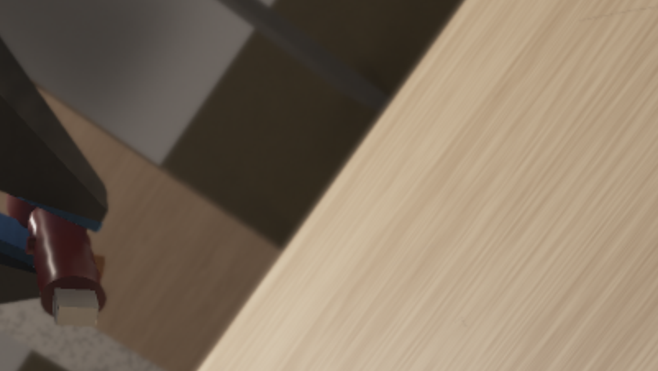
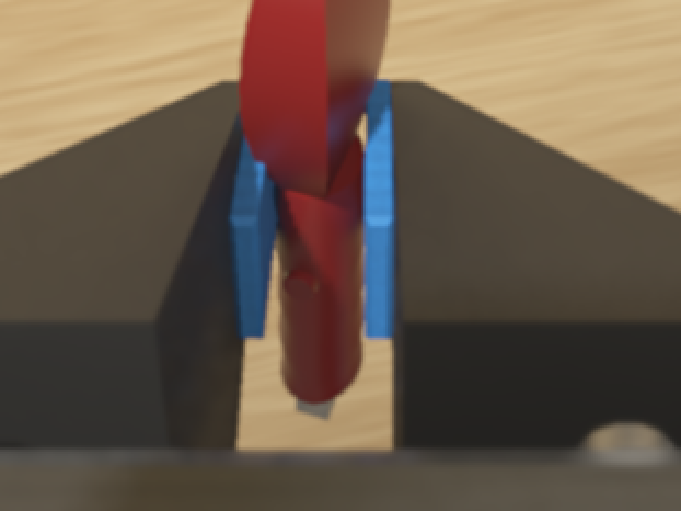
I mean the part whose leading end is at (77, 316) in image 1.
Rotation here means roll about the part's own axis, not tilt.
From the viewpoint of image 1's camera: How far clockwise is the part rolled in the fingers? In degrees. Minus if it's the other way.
-18
